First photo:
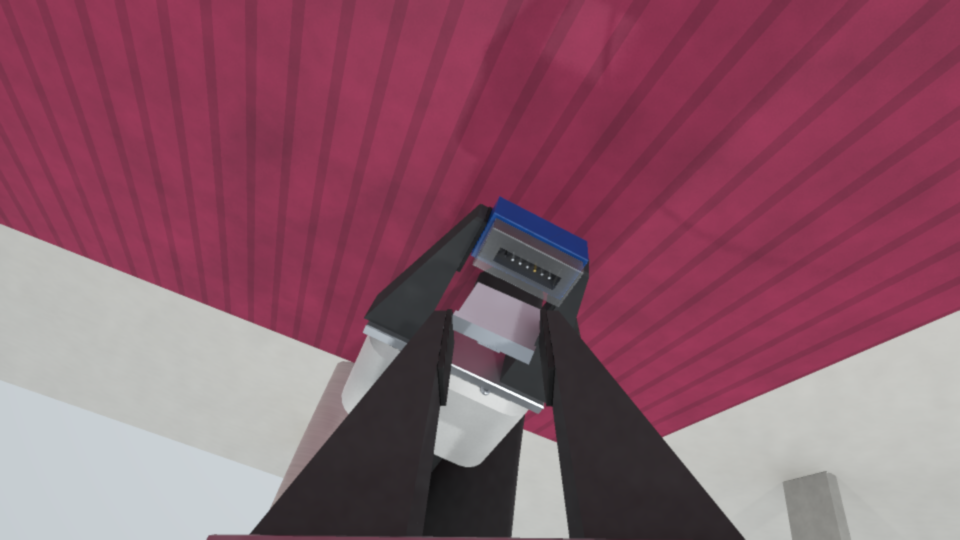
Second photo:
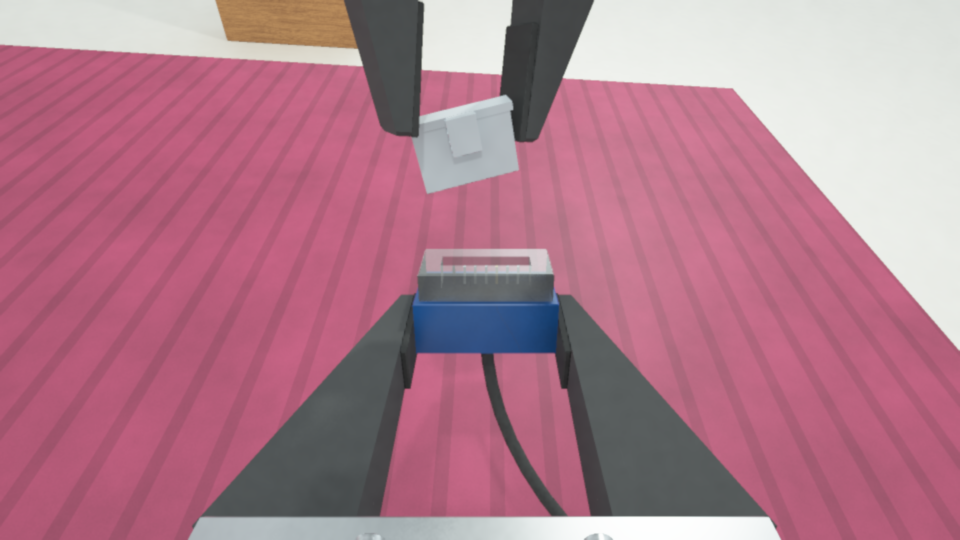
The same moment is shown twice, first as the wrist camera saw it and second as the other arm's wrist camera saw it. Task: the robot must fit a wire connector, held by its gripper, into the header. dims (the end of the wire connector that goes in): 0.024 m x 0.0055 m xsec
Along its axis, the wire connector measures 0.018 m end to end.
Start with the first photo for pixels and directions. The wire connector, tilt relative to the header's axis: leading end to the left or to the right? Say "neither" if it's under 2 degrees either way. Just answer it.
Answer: right

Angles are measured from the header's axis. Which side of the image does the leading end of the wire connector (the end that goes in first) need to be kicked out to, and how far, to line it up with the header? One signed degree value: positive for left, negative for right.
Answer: 13°

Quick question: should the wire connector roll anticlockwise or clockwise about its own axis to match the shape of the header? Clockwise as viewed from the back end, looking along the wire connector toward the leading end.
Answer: clockwise

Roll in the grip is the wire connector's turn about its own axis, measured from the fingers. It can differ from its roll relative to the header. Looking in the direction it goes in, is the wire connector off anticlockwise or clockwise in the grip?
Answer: clockwise

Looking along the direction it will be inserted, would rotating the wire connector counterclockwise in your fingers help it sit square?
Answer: Yes

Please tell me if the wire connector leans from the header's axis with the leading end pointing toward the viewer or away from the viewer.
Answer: toward

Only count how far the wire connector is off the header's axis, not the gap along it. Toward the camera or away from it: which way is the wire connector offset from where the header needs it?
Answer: Toward
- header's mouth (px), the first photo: (527, 269)
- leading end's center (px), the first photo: (510, 302)
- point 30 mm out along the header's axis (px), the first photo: (520, 319)
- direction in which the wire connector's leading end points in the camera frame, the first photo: [0.37, -0.54, 0.76]
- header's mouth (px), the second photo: (486, 260)
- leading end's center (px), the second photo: (471, 178)
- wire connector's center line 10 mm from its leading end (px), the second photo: (463, 141)
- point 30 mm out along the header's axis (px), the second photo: (485, 152)
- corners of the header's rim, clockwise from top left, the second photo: (442, 256), (529, 256), (531, 265), (440, 265)
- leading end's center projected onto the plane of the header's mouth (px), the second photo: (472, 261)
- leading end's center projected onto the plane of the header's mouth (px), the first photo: (517, 265)
